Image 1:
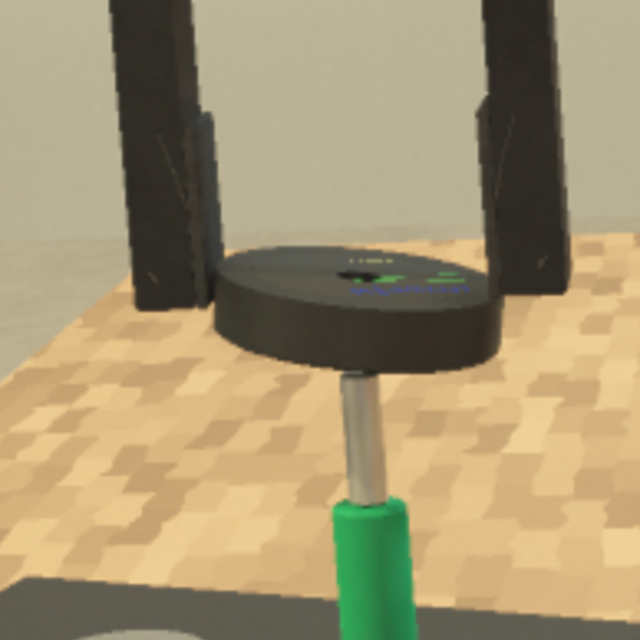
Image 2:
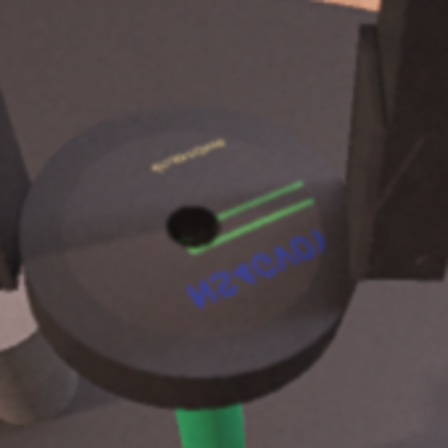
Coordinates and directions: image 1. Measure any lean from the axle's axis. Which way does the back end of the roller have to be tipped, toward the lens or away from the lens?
Away from the lens
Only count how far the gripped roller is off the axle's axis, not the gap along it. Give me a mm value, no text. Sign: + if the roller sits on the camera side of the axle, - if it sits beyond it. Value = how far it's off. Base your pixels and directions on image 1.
2
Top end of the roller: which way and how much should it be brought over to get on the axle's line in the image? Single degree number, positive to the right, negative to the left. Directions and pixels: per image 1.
-8.4°
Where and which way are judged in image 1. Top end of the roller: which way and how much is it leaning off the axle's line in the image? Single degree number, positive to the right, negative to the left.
8.4°
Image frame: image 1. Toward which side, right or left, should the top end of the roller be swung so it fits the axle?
left
